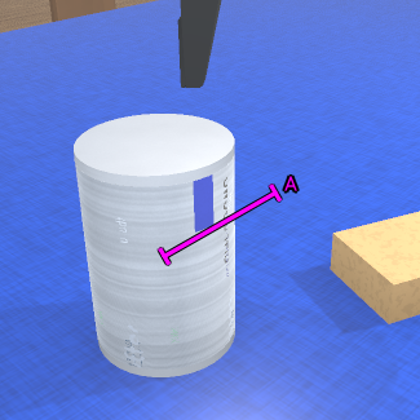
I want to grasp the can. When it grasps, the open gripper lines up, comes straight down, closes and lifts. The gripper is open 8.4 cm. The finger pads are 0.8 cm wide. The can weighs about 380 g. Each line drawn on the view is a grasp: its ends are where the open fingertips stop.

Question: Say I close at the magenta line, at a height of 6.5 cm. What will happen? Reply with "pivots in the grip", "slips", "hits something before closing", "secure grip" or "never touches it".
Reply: hits something before closing
